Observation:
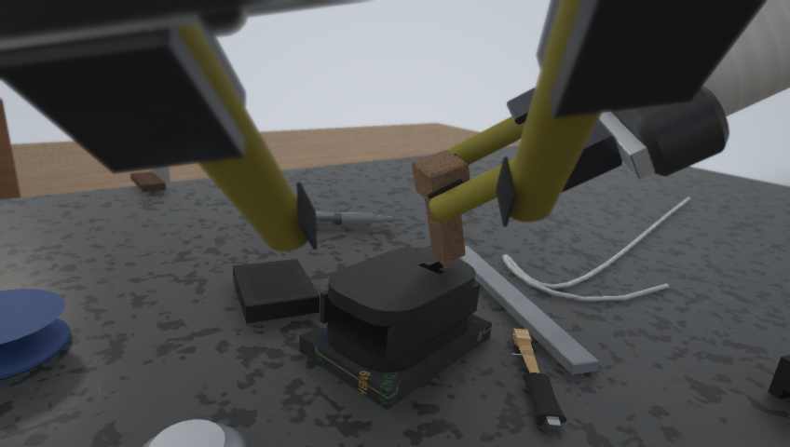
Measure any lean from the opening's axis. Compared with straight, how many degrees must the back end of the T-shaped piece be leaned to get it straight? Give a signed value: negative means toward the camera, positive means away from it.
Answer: +16°
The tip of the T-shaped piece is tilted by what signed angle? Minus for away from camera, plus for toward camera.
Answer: -16°
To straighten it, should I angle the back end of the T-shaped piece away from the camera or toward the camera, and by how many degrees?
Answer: Away from the camera, 16 degrees
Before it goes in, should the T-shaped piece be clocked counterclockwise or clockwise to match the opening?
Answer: counterclockwise
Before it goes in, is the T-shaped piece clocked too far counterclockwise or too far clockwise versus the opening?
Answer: clockwise
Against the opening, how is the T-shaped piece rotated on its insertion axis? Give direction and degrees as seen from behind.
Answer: Clockwise 25°
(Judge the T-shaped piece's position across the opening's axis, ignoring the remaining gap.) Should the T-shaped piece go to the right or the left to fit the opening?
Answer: It should go to the left.
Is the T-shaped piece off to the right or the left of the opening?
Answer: It's off to the right.
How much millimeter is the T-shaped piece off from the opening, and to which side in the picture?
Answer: 6.6 mm to the right
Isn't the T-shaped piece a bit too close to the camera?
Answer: No
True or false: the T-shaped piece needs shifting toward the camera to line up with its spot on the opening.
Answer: True
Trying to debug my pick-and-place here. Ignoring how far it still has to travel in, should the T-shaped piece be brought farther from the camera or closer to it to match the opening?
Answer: Closer
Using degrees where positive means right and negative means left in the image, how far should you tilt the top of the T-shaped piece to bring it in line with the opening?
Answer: 11°
